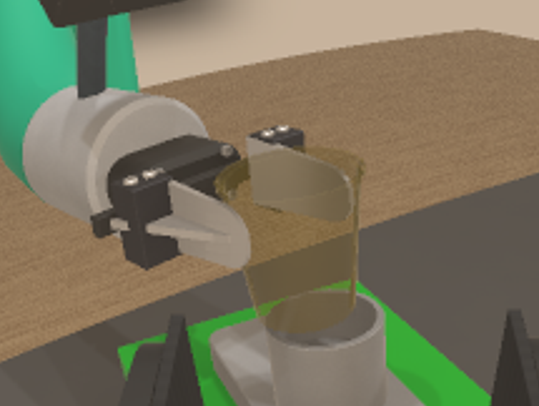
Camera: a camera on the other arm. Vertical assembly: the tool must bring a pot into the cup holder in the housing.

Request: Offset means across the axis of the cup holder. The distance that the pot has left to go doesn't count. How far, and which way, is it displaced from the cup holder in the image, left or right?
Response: 6.7 mm left
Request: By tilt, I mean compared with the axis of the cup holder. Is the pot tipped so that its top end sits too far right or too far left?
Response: left
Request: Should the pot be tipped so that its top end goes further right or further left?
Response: right
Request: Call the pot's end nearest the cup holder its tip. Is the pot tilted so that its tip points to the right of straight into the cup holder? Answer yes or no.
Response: yes
